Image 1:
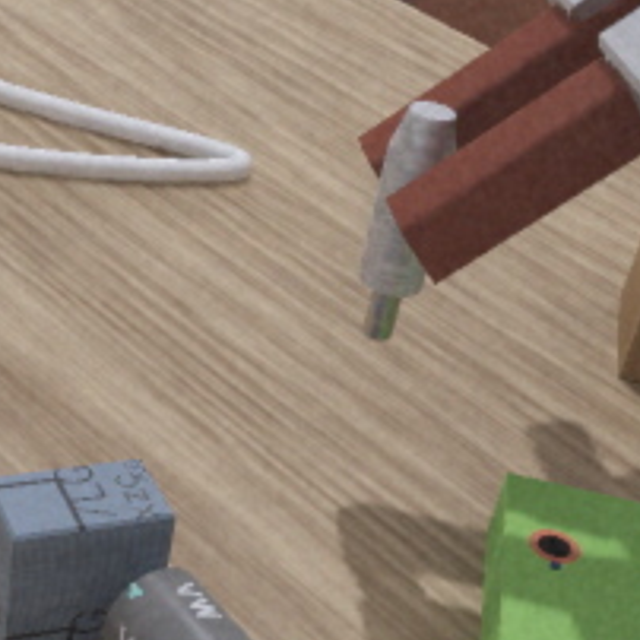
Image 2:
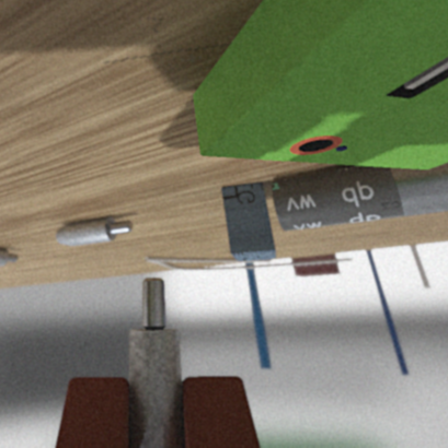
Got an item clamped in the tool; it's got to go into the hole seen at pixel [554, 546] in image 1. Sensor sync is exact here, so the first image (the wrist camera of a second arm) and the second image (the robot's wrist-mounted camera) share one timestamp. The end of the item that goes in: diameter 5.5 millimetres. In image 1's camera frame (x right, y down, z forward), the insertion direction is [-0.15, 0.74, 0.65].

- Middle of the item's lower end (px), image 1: [376, 336]
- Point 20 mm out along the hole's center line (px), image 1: [590, 453]
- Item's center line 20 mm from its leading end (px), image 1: [402, 233]
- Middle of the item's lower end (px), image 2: [153, 277]
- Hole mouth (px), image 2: [315, 145]
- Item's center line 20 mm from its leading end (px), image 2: [155, 377]
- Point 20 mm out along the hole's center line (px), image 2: [345, 255]
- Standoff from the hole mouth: 20.0 mm
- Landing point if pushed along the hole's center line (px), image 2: [149, 196]
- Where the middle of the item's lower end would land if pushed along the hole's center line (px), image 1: [352, 428]
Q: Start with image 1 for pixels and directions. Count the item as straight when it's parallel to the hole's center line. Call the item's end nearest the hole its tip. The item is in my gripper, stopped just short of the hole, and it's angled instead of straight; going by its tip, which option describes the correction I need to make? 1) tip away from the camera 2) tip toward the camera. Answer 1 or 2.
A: 1
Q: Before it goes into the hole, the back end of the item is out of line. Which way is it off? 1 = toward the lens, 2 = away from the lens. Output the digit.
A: 2
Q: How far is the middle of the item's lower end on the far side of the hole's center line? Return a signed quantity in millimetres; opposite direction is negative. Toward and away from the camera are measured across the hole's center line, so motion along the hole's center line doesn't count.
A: 17.4
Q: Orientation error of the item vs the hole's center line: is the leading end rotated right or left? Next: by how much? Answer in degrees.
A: 0.3 degrees right
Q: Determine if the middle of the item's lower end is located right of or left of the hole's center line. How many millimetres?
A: 41.0 mm left
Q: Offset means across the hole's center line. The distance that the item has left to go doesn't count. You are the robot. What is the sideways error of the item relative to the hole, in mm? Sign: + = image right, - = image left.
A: -41.0 mm
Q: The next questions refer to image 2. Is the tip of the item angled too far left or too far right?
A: Too far right
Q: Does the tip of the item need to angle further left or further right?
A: Further left
